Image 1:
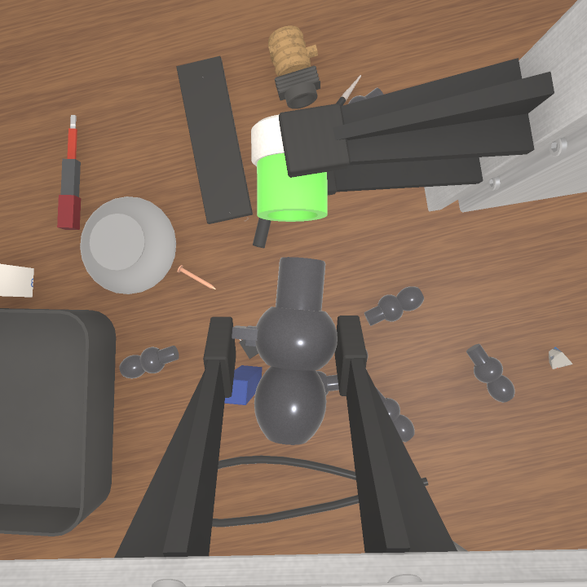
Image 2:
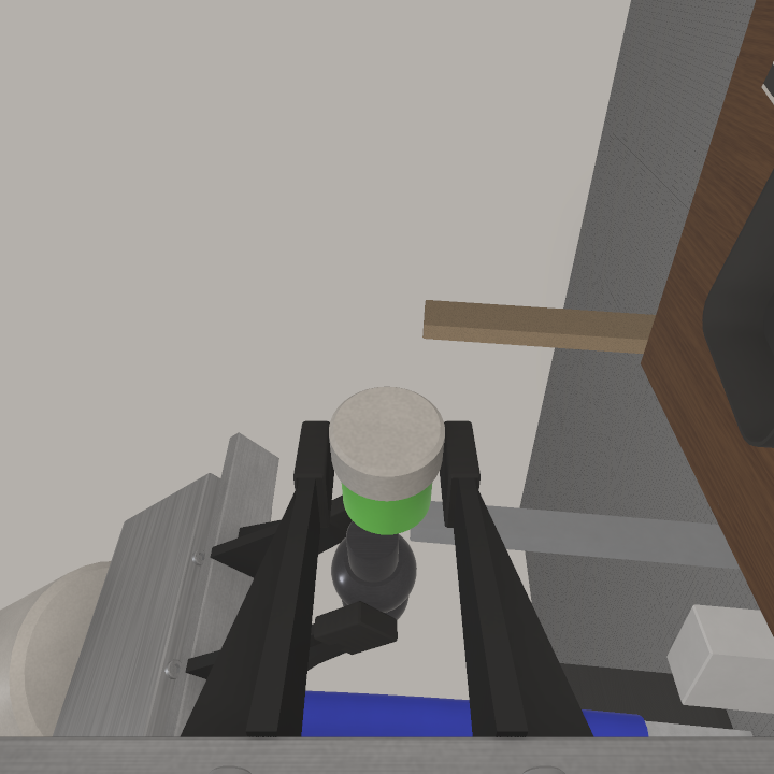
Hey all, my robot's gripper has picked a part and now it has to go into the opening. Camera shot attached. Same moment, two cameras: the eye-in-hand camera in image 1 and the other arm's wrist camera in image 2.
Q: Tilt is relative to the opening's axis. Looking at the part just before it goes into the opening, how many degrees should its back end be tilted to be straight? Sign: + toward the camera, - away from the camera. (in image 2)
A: +5.5°
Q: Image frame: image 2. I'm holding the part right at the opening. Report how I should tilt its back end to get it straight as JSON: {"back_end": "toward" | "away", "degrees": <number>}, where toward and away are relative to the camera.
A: {"back_end": "toward", "degrees": 5.5}
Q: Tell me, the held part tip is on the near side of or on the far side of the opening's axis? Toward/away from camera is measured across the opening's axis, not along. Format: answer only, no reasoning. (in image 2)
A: Near side
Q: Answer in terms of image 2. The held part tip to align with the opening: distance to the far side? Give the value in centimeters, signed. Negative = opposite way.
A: +0.3
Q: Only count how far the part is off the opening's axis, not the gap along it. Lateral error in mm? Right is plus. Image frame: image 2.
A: -3 mm
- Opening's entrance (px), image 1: [292, 215]
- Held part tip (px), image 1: [302, 259]
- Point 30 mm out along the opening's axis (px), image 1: [293, 324]
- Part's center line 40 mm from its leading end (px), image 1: [289, 409]
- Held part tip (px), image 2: [372, 535]
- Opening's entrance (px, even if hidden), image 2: [386, 495]
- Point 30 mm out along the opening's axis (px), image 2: [386, 561]
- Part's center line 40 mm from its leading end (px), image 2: [375, 594]
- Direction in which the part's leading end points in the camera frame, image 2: [0.00, -0.61, -0.79]
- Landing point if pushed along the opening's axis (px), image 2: [371, 506]
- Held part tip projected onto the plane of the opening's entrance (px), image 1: [302, 213]
